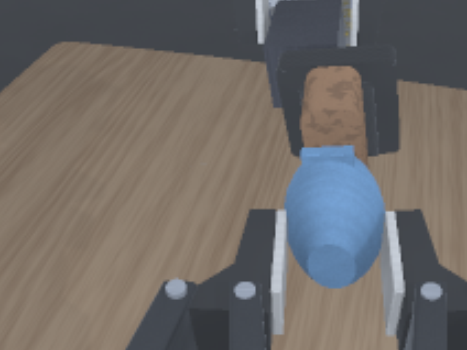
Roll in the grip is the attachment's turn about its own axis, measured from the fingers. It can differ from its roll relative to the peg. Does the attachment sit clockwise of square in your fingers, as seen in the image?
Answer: No
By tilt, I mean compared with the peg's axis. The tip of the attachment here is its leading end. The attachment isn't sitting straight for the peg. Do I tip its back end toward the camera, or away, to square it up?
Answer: Toward
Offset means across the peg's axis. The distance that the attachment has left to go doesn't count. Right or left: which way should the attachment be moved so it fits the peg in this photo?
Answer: left
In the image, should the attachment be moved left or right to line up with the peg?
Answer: Left
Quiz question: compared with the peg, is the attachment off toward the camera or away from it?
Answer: Toward it
